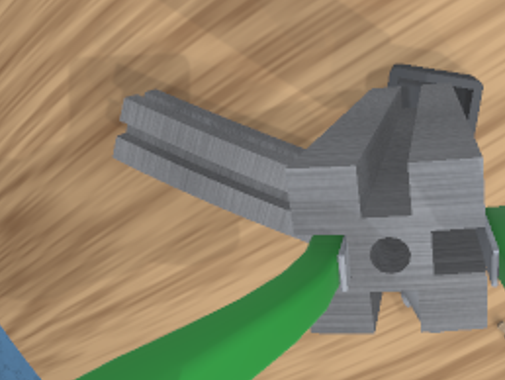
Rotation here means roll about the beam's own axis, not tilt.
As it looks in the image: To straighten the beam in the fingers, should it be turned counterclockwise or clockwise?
Clockwise
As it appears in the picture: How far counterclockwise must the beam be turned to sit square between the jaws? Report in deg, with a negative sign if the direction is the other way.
-2
